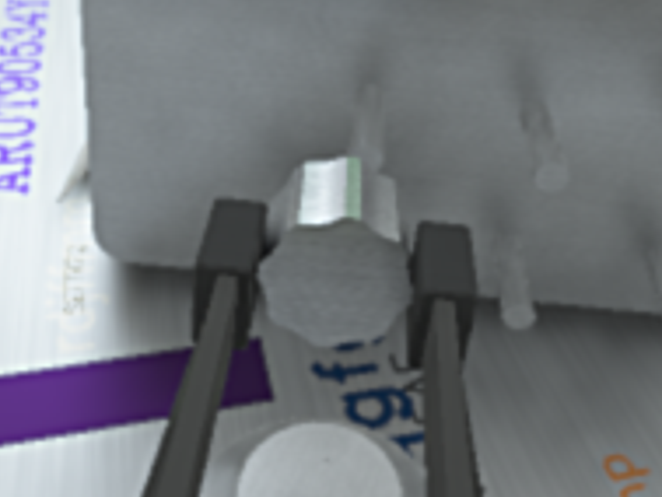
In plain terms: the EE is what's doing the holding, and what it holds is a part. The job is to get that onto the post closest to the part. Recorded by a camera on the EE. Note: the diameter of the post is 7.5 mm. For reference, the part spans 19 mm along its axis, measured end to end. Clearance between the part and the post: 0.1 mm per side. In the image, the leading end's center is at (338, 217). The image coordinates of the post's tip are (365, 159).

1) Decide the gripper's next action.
Swing the part's back end 6° farther from the camera, pivoting on its leading end. Move the part 4.5 mm right and 8.4 mm farther from the camera. Then slide it straight on.
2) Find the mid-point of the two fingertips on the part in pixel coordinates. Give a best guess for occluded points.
(338, 248)
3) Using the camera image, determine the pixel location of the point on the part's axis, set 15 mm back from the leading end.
(336, 267)
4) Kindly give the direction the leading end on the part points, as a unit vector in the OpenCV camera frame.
[-0.01, -0.34, 0.94]
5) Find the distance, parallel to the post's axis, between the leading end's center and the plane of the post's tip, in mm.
30.4 mm
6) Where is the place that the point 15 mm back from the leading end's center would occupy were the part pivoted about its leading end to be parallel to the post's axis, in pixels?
(333, 275)
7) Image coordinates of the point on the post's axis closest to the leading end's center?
(360, 254)
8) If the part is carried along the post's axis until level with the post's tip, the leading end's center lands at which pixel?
(347, 125)
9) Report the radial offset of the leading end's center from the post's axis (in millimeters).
9.5 mm
